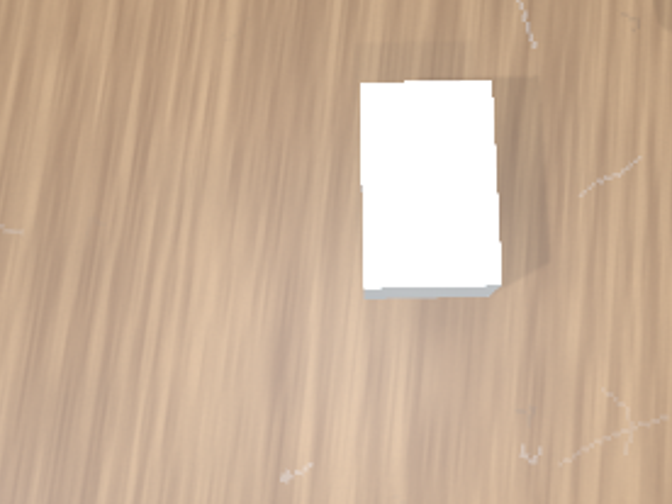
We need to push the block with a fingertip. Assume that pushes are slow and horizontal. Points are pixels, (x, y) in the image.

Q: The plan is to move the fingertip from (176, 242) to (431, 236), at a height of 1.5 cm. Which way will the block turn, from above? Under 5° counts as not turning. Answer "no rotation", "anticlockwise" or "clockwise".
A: anticlockwise

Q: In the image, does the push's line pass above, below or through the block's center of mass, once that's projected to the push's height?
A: Below it

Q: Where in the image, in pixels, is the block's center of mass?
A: (426, 192)

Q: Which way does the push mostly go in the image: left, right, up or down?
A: right
